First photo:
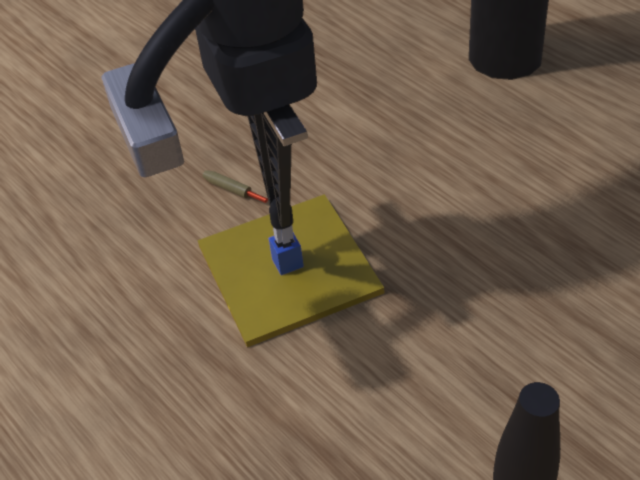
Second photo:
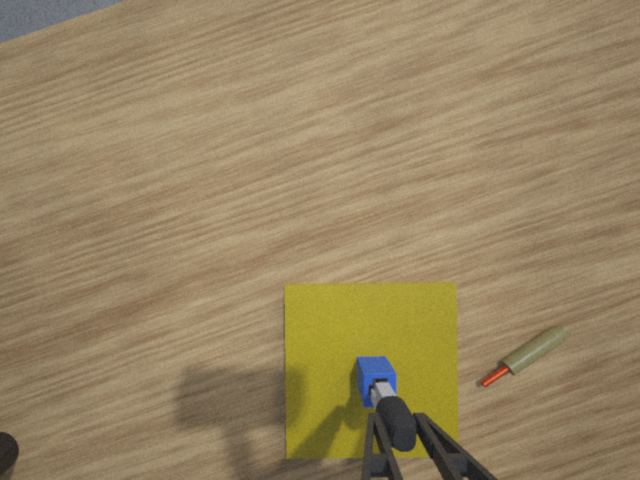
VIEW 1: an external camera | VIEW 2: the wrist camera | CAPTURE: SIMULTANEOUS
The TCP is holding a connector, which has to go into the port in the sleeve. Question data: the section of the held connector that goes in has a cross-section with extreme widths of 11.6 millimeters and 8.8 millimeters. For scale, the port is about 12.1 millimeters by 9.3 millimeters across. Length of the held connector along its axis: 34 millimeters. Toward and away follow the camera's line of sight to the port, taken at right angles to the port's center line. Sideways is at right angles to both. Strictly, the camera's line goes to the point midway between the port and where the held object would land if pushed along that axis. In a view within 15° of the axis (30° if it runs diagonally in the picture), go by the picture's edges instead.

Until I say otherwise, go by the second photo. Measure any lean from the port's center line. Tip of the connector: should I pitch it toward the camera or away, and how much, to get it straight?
Away, 2°
